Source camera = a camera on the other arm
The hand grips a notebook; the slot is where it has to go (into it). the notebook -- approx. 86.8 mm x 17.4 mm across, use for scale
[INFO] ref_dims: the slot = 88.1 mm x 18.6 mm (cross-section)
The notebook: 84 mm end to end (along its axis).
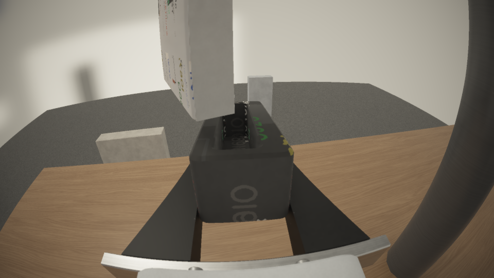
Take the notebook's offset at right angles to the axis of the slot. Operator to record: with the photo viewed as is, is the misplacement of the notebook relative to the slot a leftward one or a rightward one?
Leftward
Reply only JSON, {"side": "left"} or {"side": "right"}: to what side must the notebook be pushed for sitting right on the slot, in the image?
{"side": "right"}
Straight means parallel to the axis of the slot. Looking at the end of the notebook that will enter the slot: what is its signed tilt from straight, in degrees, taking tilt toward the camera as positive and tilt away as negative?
-8°
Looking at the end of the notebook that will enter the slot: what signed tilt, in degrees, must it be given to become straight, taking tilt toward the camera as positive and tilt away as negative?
8°
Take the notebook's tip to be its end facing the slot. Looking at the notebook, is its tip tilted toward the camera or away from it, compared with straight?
away
